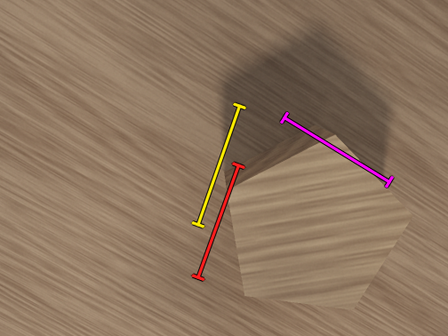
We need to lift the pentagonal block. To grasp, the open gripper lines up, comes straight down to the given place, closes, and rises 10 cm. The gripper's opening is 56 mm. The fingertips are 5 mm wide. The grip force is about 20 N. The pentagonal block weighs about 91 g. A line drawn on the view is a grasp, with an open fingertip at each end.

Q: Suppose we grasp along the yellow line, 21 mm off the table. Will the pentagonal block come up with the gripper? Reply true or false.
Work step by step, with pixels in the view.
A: Open fingertips: (198, 224) and (239, 106)
Way in: clear.
Between the pads: nothing. They close 3 mm to the side of it.
Answer: false
